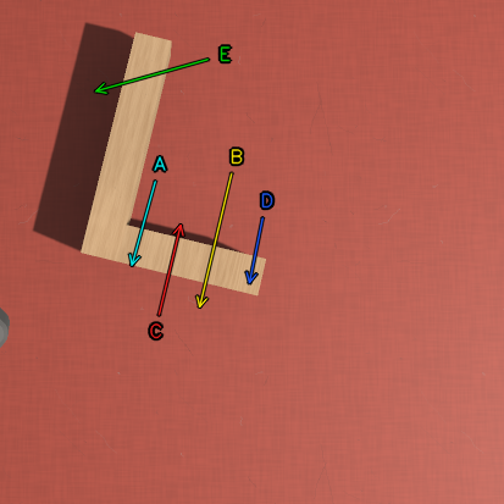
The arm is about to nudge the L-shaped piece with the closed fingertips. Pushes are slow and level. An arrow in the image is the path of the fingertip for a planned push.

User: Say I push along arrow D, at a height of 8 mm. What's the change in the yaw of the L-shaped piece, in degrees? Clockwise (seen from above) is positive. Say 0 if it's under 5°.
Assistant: 17
